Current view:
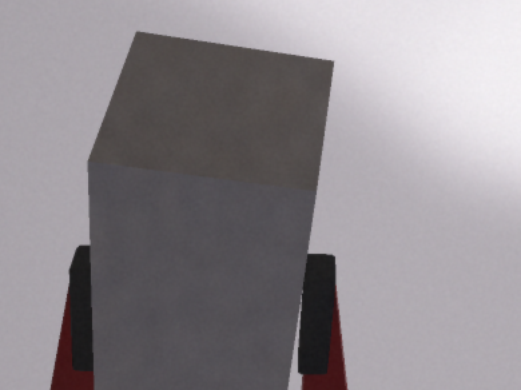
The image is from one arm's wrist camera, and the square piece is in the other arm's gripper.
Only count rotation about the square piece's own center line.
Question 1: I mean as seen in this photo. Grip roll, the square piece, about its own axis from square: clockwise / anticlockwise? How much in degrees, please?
clockwise, 5 deg
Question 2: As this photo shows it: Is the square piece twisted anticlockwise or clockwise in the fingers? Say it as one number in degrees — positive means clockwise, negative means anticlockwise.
5
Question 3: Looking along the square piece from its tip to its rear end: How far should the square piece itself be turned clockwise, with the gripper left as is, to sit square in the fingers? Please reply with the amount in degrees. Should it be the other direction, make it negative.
-5
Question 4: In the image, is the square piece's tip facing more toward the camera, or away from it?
toward
